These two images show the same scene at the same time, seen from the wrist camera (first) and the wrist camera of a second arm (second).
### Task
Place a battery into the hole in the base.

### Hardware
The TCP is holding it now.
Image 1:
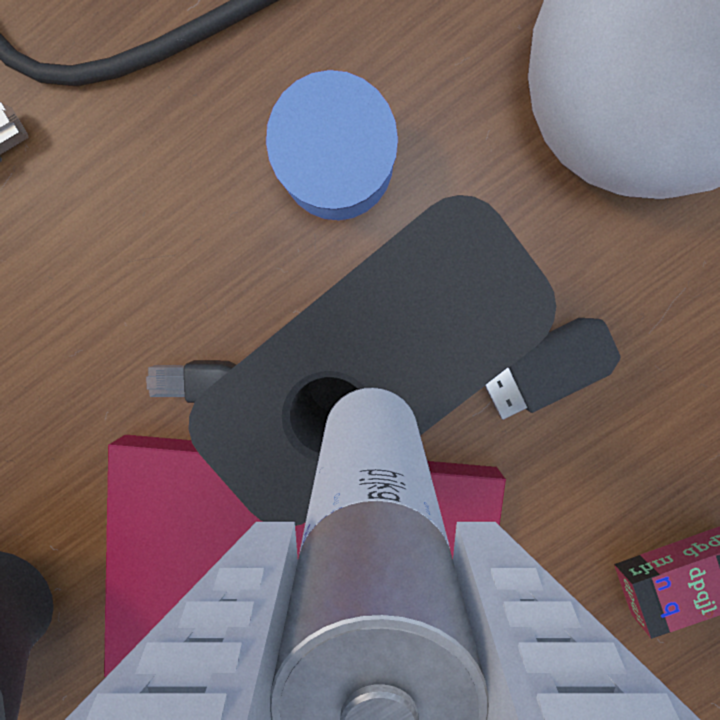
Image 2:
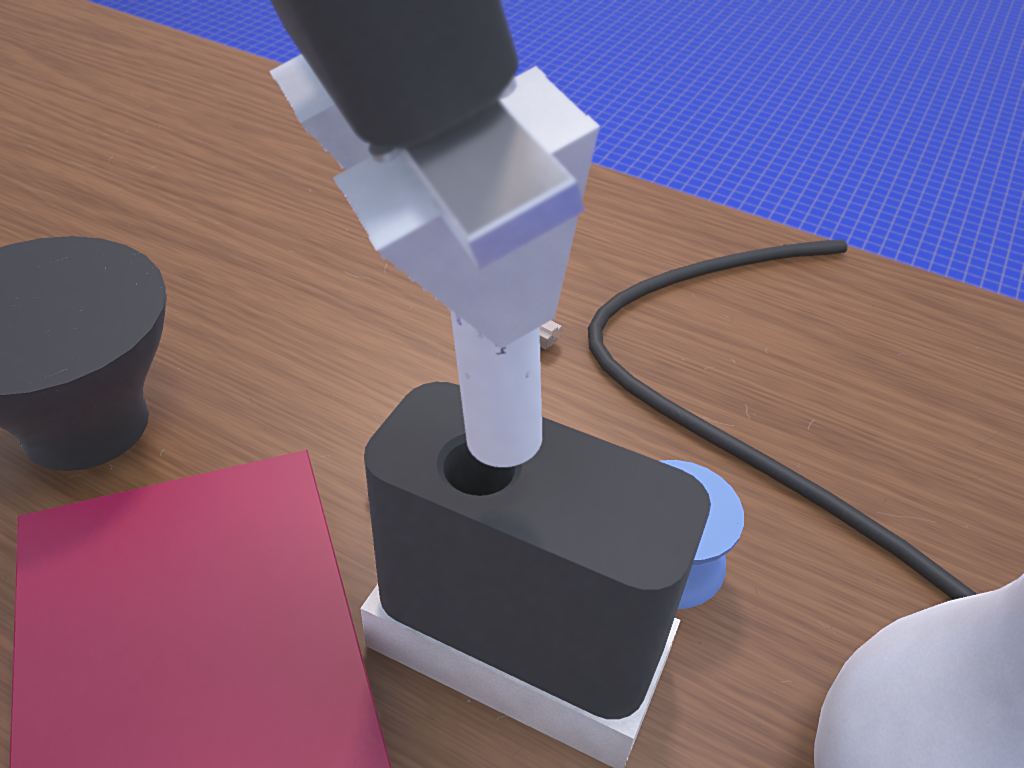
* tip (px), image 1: [371, 431]
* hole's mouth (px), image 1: [329, 417]
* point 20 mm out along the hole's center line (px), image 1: [322, 442]
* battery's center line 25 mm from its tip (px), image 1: [373, 489]
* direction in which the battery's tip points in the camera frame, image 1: [0.00, -0.25, 0.97]
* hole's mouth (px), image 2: [479, 463]
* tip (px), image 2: [504, 438]
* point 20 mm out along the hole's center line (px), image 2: [481, 410]
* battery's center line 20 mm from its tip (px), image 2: [500, 381]
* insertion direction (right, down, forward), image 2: [-0.05, 0.71, 0.70]
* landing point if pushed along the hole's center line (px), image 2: [501, 487]
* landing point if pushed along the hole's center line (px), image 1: [370, 410]

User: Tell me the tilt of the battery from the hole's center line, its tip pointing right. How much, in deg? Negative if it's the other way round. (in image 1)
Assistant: 0

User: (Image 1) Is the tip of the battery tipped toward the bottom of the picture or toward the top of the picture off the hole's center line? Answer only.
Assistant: up

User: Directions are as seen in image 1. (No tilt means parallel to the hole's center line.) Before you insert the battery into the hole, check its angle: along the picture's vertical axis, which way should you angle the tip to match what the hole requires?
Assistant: Down

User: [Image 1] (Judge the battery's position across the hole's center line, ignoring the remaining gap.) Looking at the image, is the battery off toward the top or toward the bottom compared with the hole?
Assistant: It's off toward the top of the image.
